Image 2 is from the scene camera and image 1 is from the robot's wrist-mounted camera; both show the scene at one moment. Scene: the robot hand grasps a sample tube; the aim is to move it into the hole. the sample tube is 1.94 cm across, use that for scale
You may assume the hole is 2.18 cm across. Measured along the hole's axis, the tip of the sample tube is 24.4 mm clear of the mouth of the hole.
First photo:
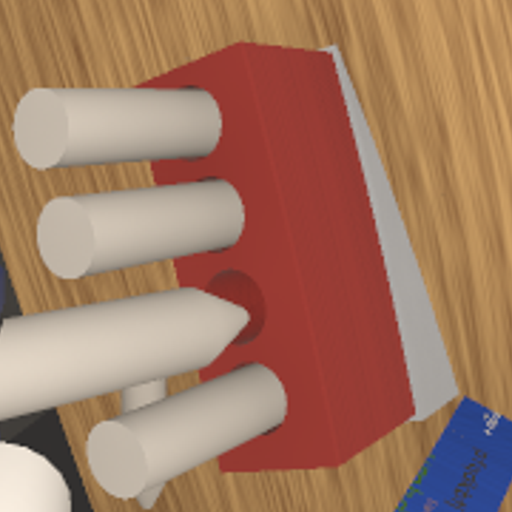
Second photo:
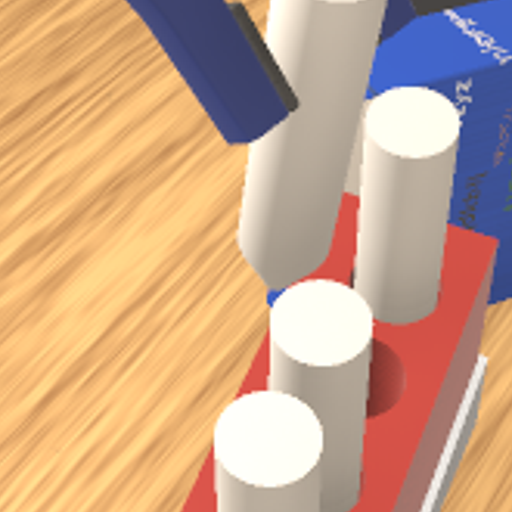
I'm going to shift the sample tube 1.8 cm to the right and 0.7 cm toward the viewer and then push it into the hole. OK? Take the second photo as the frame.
Not yet. Swing the sample tube's back end 5° to the left and 5° away from the viewer, pivoting on its tip. Then make that move, and push it straight in.
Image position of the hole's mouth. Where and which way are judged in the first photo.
(233,307)
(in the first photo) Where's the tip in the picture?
(241,316)
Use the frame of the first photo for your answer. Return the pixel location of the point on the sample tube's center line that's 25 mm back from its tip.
(167,333)
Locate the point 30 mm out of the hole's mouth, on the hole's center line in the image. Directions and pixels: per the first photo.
(166,327)
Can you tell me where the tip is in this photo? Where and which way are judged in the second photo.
(276,281)
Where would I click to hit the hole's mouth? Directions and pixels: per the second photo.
(357,376)
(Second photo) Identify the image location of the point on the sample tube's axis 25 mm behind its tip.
(287,218)
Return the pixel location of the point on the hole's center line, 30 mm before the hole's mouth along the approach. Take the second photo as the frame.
(362,298)
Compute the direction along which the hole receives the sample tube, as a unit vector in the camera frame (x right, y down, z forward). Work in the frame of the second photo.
[0.05, 0.65, 0.75]
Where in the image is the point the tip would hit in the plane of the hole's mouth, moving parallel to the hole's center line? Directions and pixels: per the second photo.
(275,344)
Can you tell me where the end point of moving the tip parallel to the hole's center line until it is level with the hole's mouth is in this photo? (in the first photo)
(292,299)
